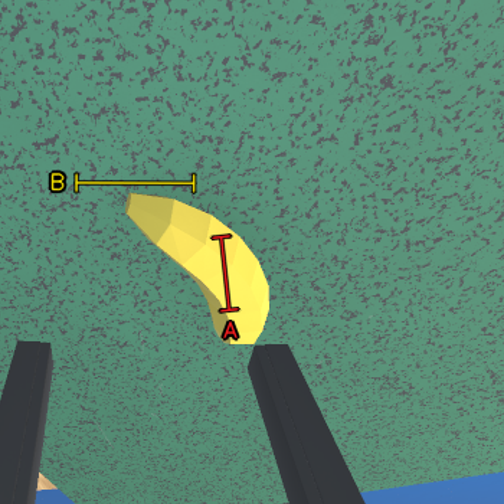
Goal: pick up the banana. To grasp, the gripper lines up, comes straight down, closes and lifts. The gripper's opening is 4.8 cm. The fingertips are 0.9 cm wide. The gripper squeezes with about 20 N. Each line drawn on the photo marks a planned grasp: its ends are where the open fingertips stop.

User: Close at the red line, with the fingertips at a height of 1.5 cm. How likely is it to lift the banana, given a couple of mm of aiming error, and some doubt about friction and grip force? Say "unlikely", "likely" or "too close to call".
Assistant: unlikely
